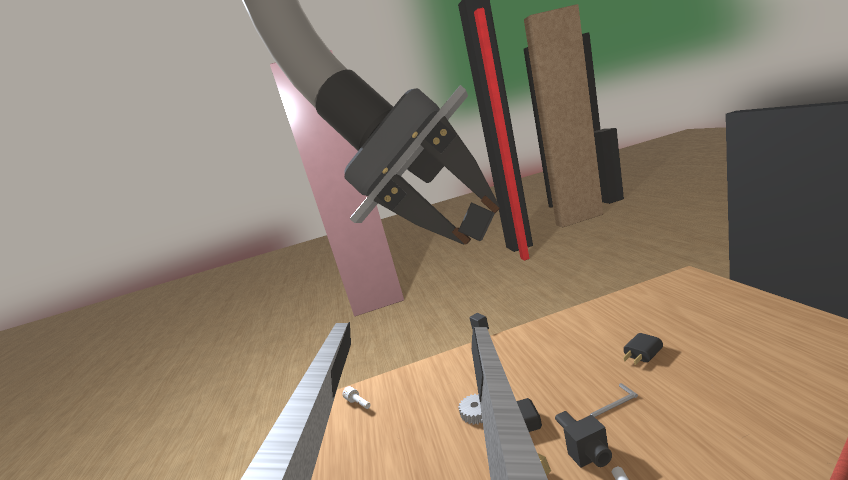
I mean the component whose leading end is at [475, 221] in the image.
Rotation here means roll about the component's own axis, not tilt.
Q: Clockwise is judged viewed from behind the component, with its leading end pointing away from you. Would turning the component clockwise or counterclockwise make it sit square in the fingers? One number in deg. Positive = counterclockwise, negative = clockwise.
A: 17
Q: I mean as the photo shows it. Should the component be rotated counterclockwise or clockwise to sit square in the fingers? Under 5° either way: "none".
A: clockwise
